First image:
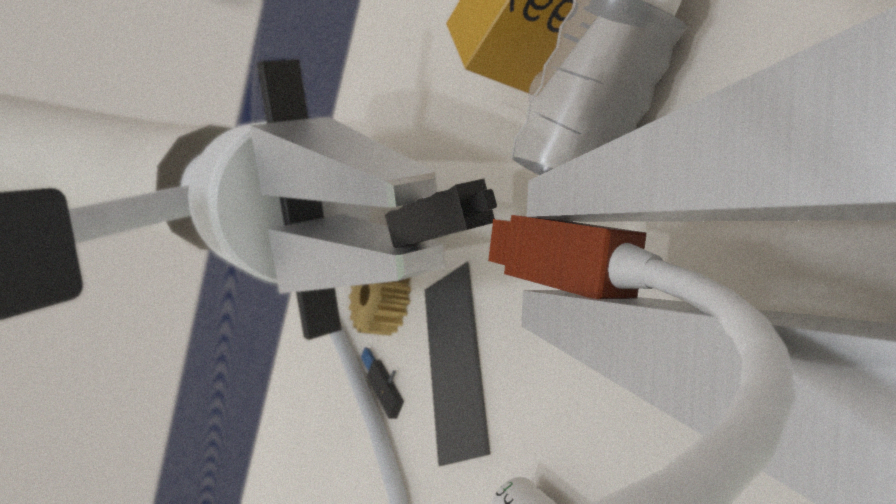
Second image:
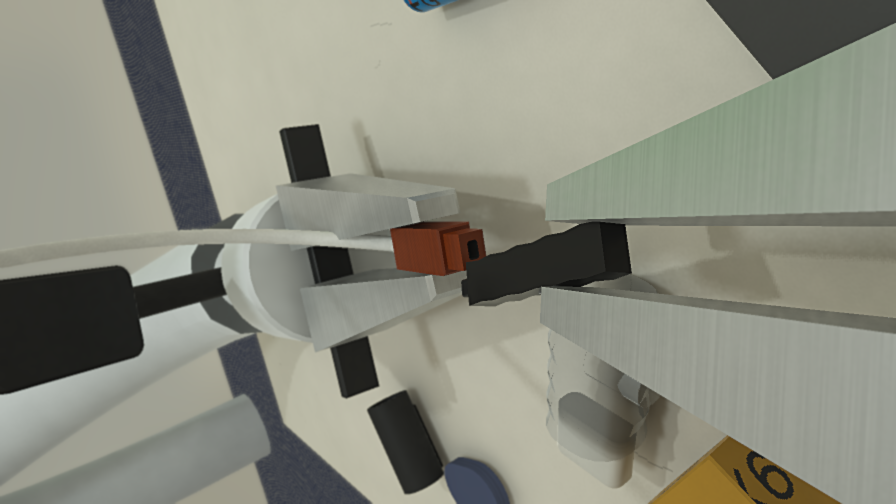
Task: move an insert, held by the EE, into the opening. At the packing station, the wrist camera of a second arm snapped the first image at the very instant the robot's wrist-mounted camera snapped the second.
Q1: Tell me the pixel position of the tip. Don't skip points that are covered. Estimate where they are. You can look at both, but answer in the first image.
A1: (490, 199)
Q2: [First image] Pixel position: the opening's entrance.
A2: (503, 240)
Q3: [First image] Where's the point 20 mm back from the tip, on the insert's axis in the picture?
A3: (445, 213)
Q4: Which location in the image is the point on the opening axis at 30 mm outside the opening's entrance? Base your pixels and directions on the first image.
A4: (429, 225)
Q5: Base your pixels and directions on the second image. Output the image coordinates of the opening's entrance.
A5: (473, 249)
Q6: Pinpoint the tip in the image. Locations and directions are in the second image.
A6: (465, 288)
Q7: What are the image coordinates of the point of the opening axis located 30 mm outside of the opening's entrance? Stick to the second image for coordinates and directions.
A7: (559, 256)
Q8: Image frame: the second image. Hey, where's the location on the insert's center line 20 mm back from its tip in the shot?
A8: (520, 273)
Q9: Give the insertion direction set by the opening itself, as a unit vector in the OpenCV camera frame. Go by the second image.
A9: [-0.54, -0.04, 0.84]
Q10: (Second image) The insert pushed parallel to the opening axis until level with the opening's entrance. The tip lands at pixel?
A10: (464, 288)
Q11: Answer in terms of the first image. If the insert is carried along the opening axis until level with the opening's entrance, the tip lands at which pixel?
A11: (492, 199)
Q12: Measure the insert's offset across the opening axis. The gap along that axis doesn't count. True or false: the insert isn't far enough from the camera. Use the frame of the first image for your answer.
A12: True
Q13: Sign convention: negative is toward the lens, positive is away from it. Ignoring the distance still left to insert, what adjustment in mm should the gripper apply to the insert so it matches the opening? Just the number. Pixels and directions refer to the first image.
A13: 4.8
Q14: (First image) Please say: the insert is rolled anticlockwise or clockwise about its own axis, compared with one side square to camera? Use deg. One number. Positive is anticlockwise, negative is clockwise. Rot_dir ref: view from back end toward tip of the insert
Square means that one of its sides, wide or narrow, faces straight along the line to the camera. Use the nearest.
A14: 4
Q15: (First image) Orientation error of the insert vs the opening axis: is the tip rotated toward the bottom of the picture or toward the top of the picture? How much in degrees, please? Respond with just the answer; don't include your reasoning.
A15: up, 14°
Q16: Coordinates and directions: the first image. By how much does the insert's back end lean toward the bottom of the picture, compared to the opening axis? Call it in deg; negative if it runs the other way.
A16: 14
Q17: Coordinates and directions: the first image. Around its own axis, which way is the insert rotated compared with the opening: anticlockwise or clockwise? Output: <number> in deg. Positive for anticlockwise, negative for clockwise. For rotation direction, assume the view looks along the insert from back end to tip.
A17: -16
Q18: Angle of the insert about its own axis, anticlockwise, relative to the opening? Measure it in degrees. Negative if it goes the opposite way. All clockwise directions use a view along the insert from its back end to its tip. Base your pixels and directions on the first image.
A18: -16
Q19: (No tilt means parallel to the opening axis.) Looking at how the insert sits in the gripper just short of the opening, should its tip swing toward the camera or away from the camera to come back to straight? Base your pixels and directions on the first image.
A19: Its tip should swing 7° away from the camera.
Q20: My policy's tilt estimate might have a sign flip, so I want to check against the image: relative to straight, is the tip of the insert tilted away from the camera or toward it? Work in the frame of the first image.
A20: The tip is tilted toward the camera.
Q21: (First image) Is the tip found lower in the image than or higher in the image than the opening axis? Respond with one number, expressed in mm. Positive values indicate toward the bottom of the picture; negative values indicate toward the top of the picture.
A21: -8.3
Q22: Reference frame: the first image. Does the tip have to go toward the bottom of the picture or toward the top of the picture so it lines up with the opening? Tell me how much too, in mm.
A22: down, 8.3 mm
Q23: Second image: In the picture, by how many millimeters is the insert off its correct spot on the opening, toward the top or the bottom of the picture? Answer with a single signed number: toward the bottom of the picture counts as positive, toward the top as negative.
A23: +9.5 mm
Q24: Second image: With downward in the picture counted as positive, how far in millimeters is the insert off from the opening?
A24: +9.5 mm
